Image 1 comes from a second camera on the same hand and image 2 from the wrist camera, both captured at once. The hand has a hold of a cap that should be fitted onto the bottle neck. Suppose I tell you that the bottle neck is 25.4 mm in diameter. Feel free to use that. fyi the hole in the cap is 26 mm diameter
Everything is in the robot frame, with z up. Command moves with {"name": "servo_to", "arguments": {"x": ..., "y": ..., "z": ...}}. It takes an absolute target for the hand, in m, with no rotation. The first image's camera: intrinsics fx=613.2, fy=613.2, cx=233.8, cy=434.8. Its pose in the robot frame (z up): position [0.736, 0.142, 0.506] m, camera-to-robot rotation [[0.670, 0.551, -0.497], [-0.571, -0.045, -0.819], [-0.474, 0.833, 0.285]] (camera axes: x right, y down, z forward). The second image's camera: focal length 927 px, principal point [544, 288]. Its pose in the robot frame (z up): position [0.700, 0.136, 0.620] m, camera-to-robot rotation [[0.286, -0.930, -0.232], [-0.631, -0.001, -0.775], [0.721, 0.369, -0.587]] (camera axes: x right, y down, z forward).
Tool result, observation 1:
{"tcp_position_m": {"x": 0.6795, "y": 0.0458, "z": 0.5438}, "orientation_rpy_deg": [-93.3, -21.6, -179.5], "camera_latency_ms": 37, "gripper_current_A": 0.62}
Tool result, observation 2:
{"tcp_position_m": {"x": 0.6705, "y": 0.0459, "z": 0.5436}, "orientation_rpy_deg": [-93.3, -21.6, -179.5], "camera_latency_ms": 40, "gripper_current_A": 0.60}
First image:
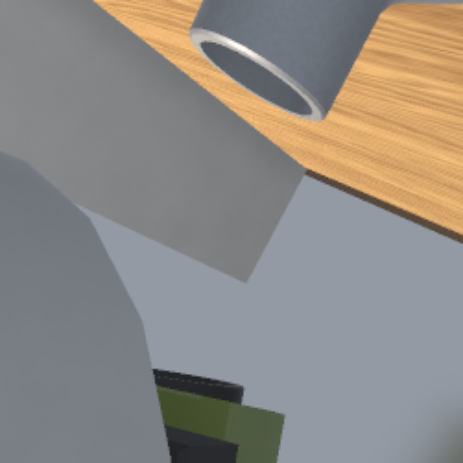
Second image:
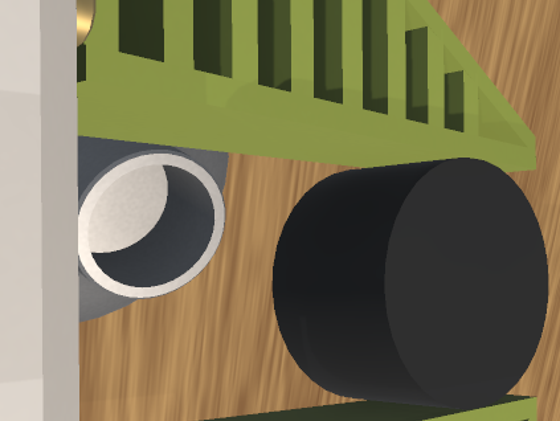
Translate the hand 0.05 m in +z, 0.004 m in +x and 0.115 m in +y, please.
{"name": "servo_to", "arguments": {"x": 0.6745, "y": 0.1609, "z": 0.5936}}
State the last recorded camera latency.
40 ms
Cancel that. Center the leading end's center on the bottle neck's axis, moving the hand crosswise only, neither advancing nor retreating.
{"name": "servo_to", "arguments": {"x": 0.6608, "y": 0.0474, "z": 0.5436}}
